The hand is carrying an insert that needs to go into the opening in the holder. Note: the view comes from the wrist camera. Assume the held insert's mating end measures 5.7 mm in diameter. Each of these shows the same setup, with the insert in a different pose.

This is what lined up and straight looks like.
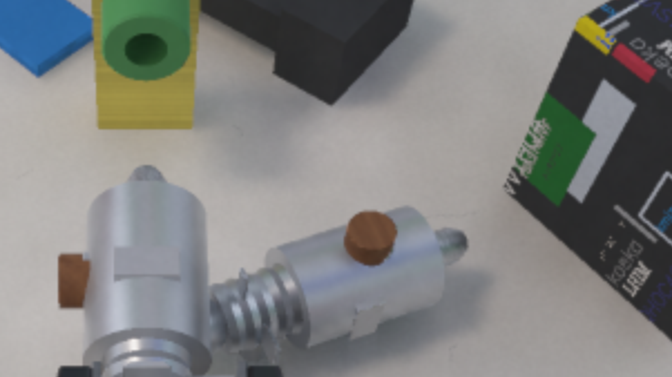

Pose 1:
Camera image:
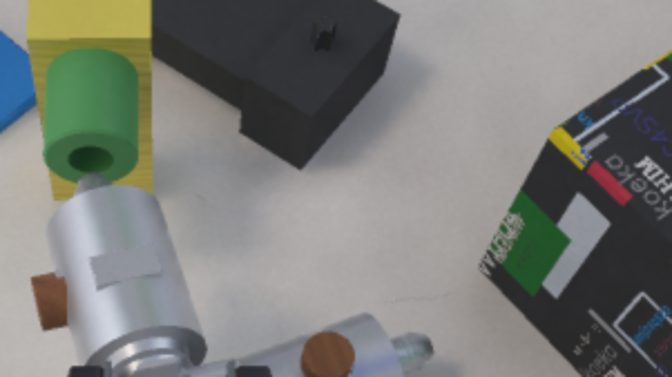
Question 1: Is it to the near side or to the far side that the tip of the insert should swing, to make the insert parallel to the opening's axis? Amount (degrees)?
near side, 8°
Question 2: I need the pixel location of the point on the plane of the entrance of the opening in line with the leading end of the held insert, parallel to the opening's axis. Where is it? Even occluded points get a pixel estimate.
[91, 159]

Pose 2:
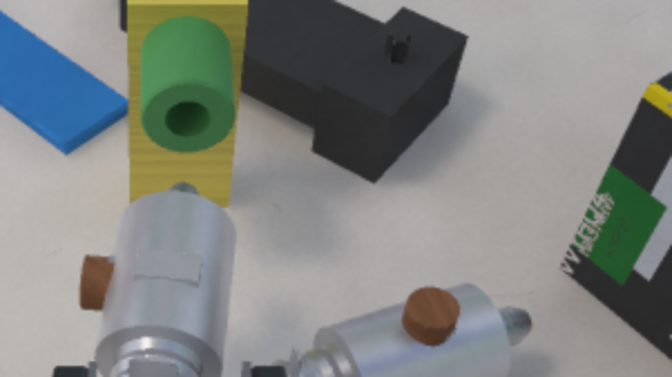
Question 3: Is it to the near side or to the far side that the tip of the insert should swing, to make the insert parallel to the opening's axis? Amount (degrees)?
0°
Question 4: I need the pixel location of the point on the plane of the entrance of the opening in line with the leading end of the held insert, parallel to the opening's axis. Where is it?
[182, 150]

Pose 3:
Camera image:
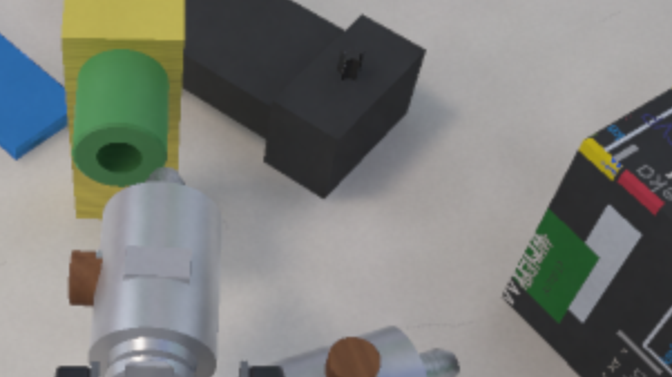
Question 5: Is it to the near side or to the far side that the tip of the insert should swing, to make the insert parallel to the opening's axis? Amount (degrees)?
near side, 1°
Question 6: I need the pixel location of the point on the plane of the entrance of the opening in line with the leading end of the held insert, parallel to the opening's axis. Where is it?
[166, 161]
